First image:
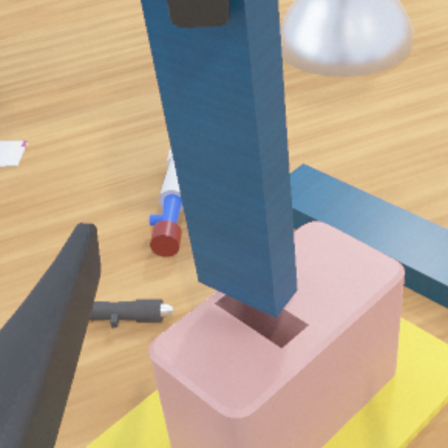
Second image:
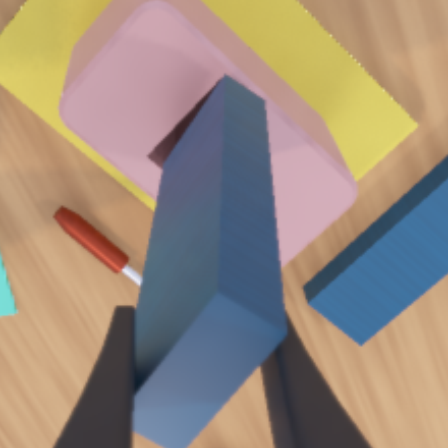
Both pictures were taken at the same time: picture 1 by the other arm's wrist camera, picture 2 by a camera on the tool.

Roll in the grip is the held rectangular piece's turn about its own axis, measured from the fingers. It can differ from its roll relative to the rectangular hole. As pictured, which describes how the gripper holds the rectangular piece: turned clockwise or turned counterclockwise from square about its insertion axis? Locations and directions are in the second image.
It's held turned clockwise from square.
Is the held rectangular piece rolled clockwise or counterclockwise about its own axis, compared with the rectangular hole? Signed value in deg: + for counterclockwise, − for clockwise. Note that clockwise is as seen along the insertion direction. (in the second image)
10
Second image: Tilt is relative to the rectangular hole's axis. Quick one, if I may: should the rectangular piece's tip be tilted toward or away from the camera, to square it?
Toward
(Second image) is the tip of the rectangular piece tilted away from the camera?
yes
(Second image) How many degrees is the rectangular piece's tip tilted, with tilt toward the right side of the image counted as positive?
5°
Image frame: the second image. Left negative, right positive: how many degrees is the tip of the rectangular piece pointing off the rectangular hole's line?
5°
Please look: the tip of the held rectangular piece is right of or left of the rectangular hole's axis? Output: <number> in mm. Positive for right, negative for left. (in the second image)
3.8
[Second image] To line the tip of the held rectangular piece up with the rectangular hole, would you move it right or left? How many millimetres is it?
3.8 mm left
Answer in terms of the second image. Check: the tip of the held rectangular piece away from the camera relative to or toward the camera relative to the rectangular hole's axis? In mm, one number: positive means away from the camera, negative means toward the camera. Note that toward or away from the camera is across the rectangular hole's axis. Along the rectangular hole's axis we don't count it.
-3.3
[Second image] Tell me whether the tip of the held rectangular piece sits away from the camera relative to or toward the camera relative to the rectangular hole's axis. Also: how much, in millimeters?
3.3 mm toward
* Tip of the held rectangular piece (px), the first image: [247, 286]
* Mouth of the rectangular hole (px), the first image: [260, 313]
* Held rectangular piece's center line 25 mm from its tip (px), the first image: [240, 235]
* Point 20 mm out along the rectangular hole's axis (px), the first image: [257, 272]
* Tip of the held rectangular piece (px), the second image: [212, 133]
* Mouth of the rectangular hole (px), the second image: [199, 133]
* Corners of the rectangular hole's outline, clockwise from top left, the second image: [220, 78], [254, 109], [179, 184], [146, 156]
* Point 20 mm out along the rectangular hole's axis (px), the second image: [203, 158]
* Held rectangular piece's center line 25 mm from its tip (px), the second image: [210, 165]
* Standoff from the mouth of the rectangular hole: 10.7 mm
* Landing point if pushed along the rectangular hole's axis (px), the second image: [210, 120]
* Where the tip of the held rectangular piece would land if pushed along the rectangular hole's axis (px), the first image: [249, 307]
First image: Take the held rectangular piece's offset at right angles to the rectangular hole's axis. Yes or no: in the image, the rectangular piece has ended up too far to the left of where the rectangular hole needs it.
Yes
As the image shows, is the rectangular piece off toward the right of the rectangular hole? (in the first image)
No
